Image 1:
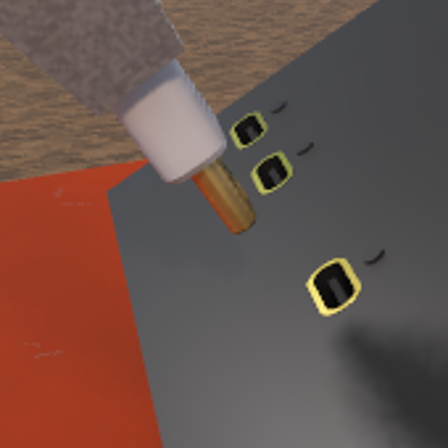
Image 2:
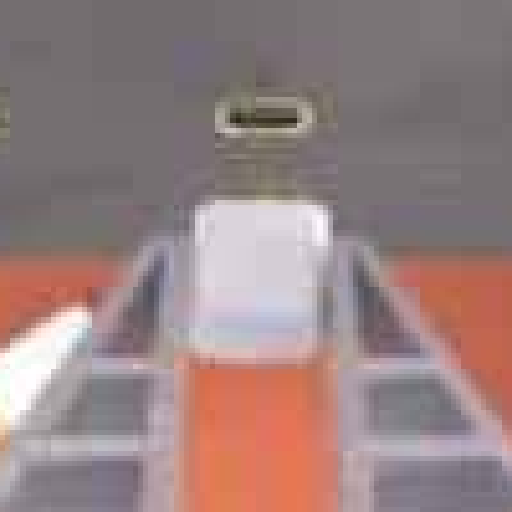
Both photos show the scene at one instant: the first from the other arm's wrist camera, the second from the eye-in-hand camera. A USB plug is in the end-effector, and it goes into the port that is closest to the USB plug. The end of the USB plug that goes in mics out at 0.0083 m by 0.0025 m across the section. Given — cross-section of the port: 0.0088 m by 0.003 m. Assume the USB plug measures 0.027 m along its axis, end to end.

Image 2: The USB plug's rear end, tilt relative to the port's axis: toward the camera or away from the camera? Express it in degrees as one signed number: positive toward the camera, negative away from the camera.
0
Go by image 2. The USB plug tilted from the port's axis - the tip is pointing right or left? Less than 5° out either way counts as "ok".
ok
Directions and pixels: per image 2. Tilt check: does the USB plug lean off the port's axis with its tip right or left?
Right
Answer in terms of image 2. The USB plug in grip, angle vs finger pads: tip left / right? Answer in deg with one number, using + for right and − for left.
2
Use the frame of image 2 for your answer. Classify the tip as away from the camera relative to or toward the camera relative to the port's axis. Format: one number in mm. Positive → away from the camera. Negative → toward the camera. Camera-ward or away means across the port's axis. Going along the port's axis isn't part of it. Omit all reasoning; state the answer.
3
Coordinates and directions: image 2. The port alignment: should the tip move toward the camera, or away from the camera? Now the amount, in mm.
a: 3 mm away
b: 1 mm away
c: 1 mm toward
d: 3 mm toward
d
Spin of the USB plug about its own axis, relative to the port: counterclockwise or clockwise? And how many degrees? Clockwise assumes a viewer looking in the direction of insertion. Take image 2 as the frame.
0°
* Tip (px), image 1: x=241, y=216
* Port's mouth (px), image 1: x=333, y=286
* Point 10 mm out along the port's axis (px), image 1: x=269, y=197
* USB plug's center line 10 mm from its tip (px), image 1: x=171, y=120
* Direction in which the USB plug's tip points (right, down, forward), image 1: [0.53, 0.75, 0.40]
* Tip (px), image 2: x=264, y=188
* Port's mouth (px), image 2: x=263, y=117
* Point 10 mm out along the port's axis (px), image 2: x=264, y=164
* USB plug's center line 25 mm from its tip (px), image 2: x=254, y=326
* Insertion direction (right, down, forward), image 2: [0.00, -0.53, 0.85]
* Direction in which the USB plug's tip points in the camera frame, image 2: [0.04, -0.53, 0.85]
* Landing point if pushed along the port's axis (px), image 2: x=263, y=139
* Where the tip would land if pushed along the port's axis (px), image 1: x=307, y=304
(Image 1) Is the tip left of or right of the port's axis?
Left
